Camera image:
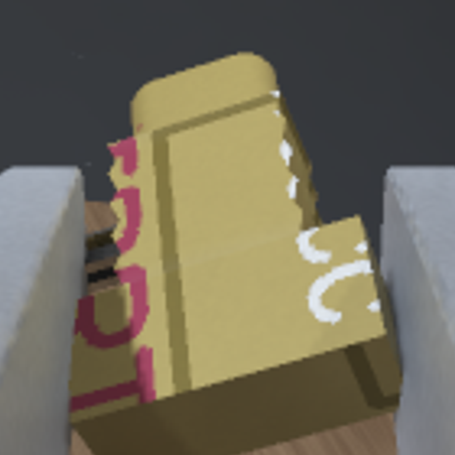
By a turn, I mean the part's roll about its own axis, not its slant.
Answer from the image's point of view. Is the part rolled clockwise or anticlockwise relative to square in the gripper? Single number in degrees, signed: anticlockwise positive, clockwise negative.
18

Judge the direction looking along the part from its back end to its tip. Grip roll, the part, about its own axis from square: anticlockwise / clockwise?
Anticlockwise

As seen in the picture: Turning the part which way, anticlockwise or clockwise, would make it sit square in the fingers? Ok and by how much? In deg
18° clockwise

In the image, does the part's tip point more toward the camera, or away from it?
Away
